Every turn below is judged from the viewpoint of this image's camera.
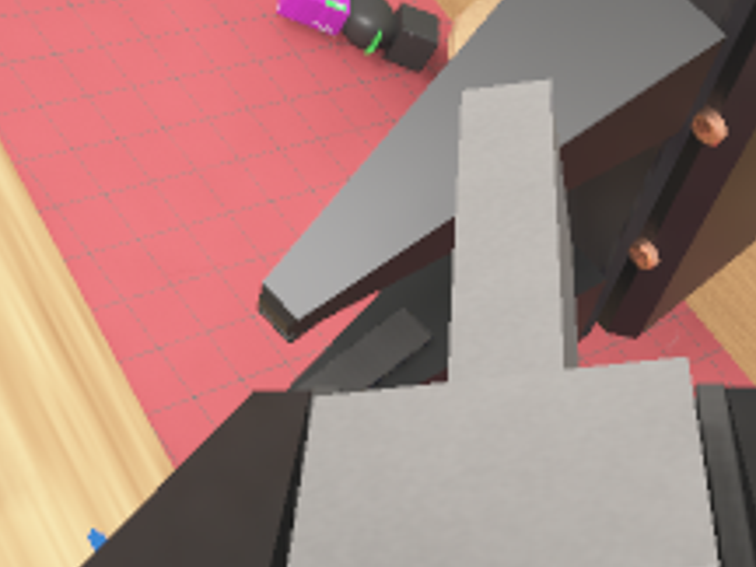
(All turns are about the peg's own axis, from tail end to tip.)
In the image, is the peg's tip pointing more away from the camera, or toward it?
Away
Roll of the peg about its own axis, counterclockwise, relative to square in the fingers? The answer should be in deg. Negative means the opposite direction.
6.9
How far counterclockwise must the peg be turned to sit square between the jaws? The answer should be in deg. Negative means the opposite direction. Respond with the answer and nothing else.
-6.9
